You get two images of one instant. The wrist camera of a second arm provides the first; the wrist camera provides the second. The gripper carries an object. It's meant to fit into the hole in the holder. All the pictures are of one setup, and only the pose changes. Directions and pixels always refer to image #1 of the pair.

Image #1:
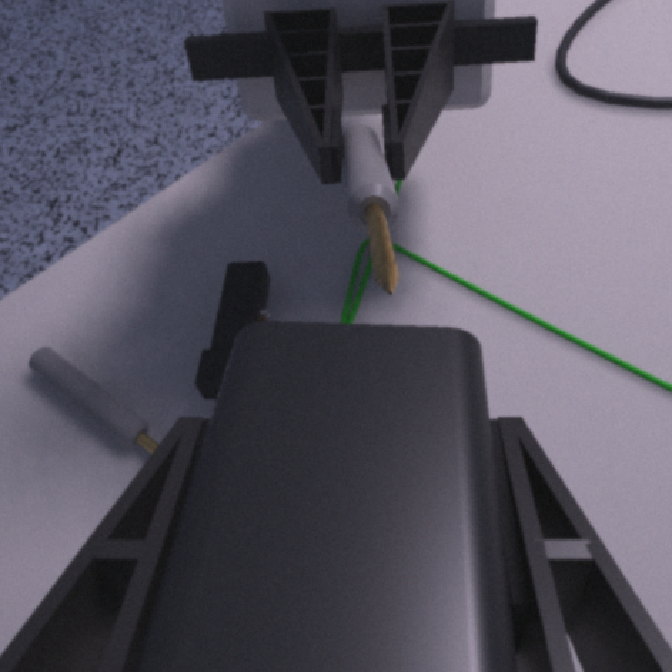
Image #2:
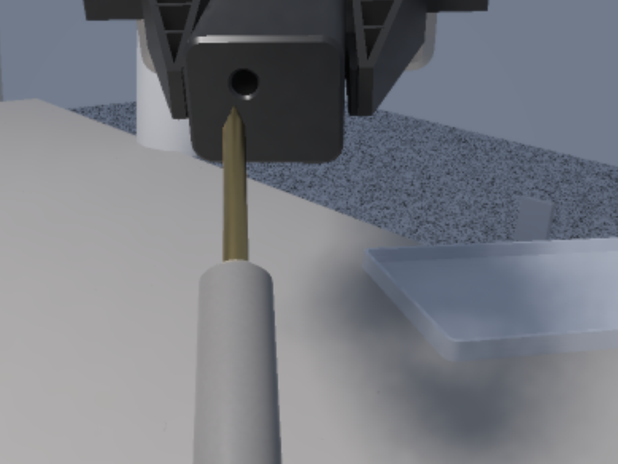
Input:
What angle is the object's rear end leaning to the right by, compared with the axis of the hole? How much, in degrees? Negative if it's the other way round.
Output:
-6
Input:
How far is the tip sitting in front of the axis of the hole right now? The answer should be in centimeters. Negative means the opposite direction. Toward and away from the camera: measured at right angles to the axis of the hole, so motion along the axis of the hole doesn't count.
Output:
+0.13
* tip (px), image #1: [390, 293]

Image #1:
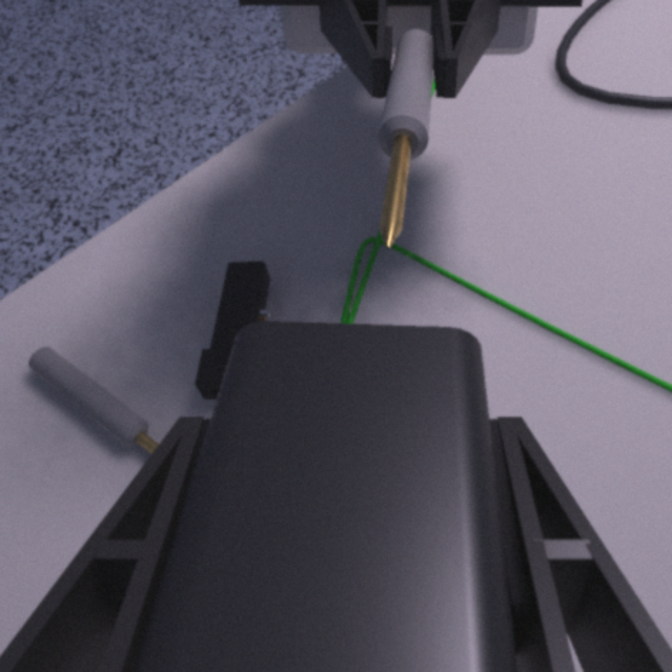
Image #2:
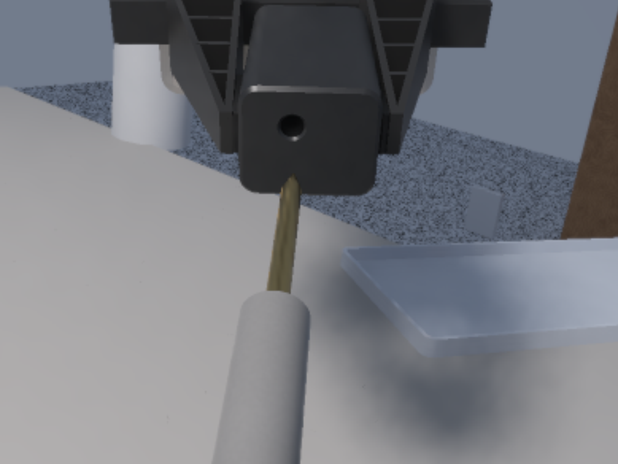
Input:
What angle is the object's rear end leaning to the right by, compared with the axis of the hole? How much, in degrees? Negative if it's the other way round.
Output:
+3
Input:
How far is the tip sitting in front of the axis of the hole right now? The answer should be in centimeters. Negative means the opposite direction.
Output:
+0.21
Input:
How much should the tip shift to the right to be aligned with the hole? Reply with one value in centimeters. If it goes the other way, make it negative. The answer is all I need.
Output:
+0.08
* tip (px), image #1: [387, 247]

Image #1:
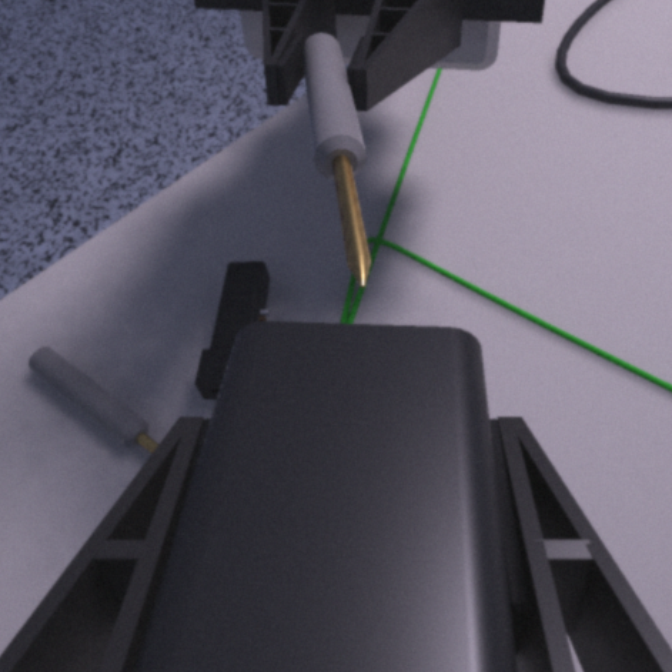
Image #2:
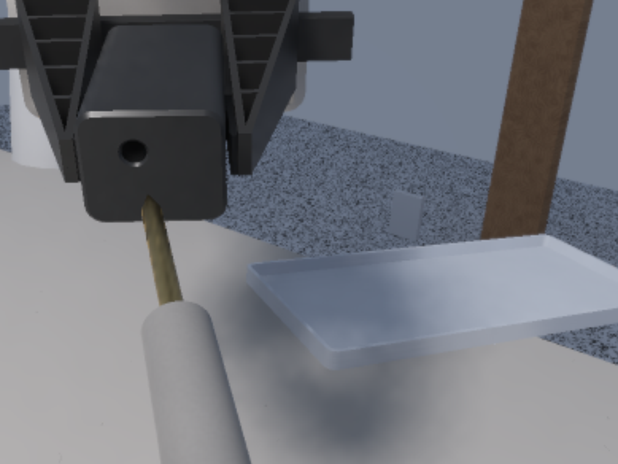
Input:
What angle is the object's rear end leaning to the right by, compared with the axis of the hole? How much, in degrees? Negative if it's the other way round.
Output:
-10
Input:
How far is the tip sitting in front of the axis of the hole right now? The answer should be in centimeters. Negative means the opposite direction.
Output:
-0.06
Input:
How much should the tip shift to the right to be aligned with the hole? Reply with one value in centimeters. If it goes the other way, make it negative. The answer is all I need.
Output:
+0.43
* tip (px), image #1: [363, 286]

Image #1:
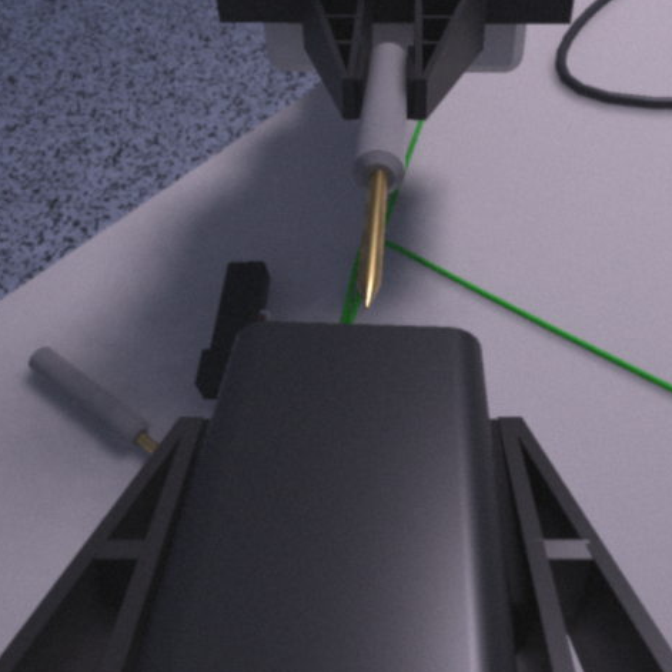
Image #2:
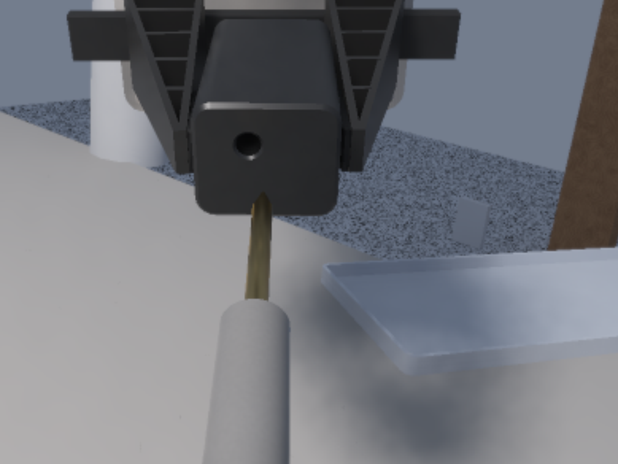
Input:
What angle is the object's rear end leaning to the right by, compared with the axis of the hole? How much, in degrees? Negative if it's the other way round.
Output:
0
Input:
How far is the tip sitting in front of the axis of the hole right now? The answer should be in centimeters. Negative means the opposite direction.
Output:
-0.27
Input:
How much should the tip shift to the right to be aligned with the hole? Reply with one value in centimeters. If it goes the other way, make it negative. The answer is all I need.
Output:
+0.35
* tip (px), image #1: [366, 307]

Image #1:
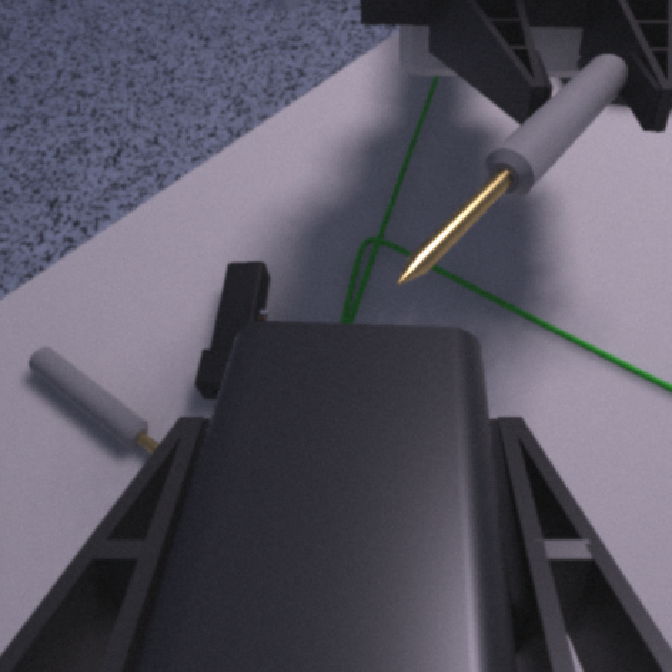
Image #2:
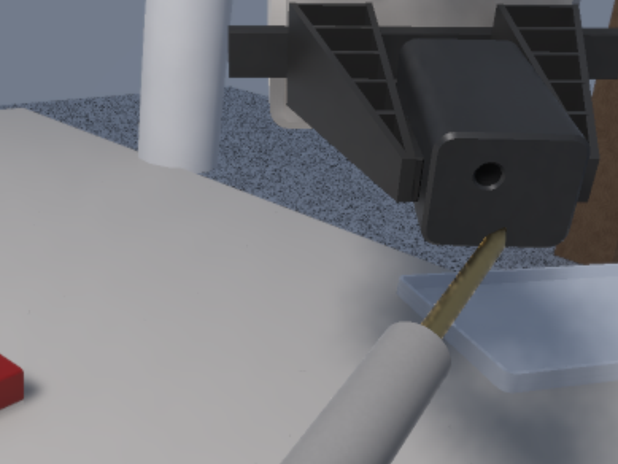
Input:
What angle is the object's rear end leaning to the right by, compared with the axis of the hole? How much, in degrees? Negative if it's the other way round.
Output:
+32
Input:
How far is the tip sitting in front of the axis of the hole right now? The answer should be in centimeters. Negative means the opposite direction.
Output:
-0.06
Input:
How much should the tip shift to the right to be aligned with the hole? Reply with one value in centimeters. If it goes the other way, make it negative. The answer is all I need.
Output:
-0.11
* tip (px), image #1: [398, 283]

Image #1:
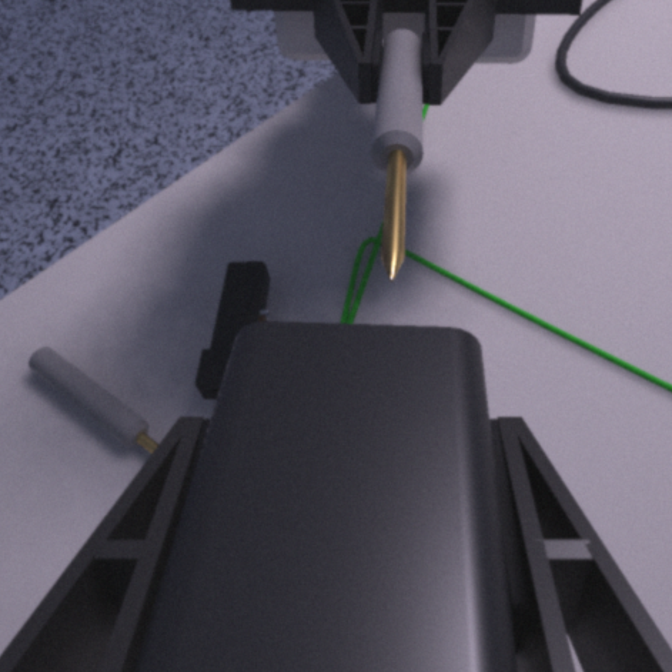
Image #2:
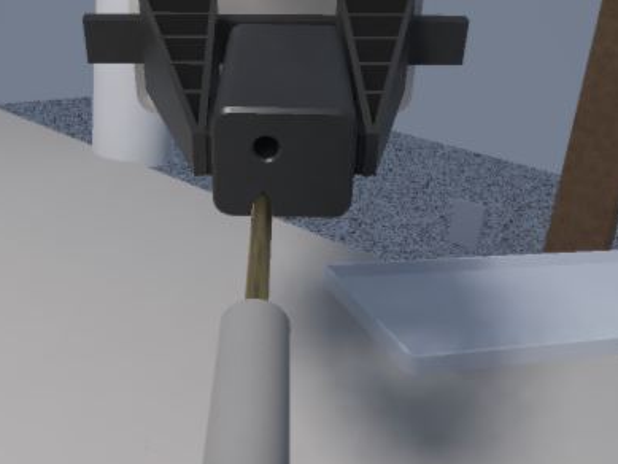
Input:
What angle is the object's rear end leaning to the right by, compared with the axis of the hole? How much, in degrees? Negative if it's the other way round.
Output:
0
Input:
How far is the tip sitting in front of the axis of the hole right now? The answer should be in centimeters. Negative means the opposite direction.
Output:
0.00
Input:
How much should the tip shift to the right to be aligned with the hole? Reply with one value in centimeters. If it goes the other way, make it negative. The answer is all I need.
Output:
0.00
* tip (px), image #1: [391, 280]
